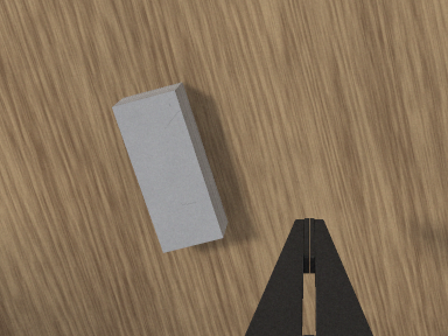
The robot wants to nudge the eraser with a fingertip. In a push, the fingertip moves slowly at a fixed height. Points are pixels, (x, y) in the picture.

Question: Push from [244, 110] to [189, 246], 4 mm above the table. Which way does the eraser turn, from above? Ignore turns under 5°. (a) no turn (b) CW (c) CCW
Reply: b
